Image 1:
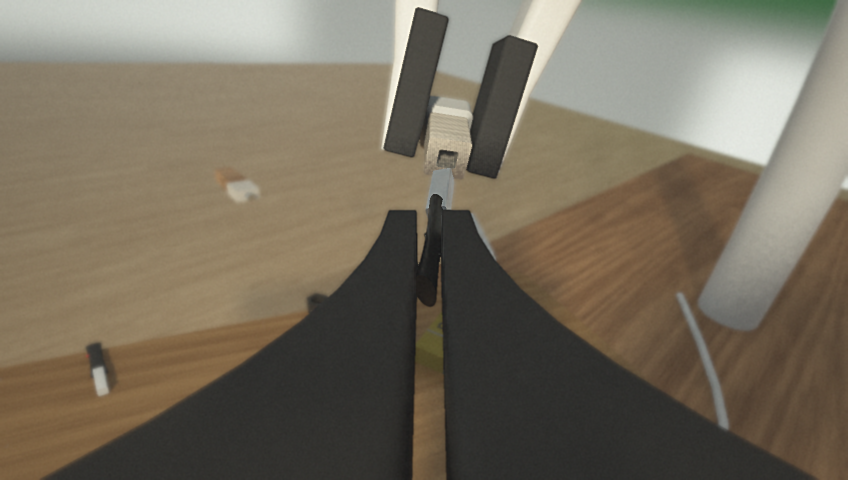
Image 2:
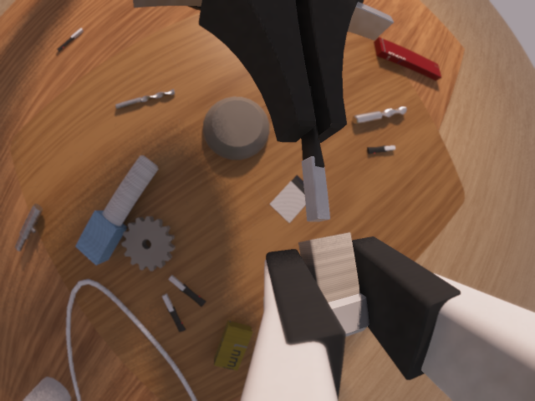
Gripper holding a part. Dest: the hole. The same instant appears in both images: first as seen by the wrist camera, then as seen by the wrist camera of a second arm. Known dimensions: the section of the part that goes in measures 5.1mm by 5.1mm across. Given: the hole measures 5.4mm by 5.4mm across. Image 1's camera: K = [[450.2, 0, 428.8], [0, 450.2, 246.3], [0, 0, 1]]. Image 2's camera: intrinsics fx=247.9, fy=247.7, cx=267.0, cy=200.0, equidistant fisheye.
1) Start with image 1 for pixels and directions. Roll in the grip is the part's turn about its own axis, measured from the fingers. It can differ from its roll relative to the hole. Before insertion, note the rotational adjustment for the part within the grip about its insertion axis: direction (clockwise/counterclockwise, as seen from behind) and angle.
Clockwise, 14°
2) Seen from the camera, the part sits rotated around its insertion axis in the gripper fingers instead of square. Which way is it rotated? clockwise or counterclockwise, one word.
counterclockwise
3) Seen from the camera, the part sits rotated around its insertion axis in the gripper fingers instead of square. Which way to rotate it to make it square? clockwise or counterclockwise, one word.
clockwise
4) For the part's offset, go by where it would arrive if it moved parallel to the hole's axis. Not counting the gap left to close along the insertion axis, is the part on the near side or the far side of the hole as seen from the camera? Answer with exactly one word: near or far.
far
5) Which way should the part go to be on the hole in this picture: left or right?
right
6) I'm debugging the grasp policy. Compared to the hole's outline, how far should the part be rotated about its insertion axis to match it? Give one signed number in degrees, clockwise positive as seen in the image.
23°
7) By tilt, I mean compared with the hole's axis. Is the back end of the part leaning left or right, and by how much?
Left, 6°
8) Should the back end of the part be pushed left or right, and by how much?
Right, 6°
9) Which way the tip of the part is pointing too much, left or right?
It points too much to the right.
